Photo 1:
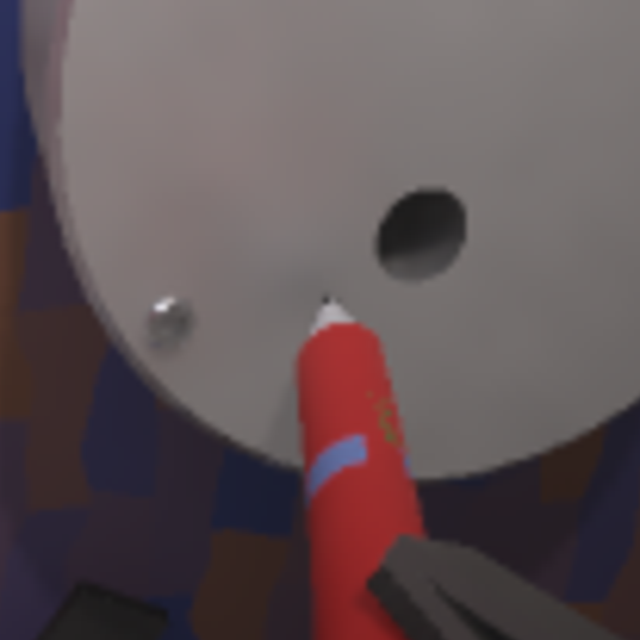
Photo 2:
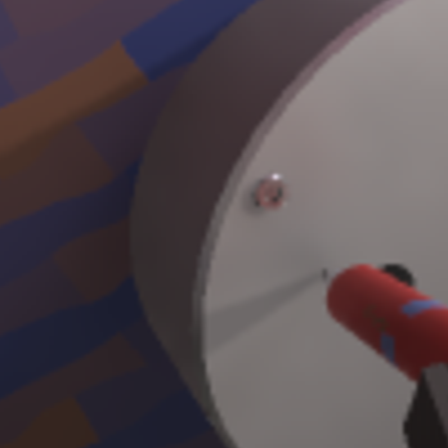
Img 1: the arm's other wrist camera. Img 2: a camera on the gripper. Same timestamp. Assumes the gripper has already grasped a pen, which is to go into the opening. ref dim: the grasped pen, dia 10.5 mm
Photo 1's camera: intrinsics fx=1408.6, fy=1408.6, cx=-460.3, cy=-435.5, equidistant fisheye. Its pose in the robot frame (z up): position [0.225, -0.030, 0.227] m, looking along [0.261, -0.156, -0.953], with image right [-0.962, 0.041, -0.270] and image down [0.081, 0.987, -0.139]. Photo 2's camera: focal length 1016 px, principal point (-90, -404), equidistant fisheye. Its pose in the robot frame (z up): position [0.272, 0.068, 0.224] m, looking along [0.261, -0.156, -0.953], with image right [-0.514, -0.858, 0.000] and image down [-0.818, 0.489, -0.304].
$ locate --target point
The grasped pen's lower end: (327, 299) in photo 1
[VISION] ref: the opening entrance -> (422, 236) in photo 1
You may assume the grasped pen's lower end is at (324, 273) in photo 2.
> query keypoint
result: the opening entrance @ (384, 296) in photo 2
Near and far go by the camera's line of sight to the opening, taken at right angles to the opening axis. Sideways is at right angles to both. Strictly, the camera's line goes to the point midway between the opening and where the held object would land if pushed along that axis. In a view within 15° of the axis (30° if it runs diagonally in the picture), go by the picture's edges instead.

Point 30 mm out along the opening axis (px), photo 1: (505, 318)
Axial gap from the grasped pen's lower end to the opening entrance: 0.2 mm
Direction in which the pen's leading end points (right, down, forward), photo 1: [0.44, 0.10, 0.89]
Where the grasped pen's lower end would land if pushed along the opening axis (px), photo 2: (324, 272)

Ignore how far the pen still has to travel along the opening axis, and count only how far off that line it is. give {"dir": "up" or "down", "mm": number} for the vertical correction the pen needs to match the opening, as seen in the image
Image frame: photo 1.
{"dir": "up", "mm": 7.4}

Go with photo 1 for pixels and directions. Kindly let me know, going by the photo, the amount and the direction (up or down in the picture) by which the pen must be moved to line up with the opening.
Up, 7.4 mm

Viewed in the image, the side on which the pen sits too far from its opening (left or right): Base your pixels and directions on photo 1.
Left

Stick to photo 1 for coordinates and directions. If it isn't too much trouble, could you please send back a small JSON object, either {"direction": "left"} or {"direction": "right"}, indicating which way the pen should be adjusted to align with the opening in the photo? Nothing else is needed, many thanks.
{"direction": "right"}
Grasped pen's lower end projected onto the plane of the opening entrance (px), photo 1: (327, 298)
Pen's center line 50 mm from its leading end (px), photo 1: (360, 496)

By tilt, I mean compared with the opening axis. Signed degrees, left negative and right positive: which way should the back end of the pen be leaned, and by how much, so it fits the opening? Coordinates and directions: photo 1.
+10°

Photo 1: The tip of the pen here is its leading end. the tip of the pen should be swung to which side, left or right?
left

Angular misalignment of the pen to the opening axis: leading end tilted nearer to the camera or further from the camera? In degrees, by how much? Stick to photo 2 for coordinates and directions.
Further, 10°

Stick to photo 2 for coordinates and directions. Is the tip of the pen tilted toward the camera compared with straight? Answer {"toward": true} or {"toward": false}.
{"toward": false}
